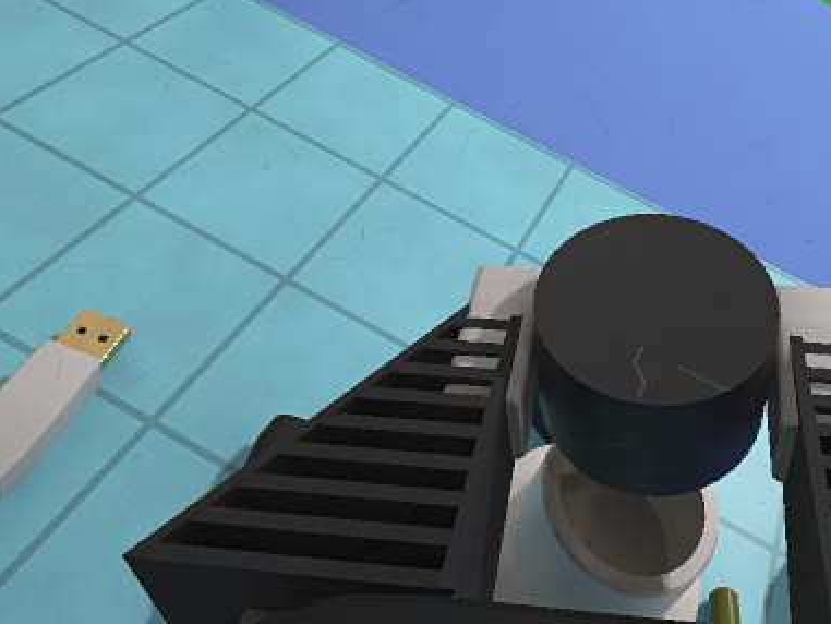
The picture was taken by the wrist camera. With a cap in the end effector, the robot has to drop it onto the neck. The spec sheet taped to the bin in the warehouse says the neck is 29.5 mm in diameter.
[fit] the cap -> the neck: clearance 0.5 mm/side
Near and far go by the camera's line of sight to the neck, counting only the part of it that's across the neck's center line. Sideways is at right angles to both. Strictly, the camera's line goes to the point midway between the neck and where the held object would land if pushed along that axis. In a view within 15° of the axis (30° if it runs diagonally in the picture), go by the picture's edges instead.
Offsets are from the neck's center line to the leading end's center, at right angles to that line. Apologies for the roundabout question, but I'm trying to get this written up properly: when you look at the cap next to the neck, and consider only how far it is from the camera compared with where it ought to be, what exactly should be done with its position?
Move it closer to the camera
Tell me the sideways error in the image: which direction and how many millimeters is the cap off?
Left, 6.5 mm
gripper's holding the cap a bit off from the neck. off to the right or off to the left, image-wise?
to the left
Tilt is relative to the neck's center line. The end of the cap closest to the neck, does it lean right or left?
It leans right.
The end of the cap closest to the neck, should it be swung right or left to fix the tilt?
It should be swung left.
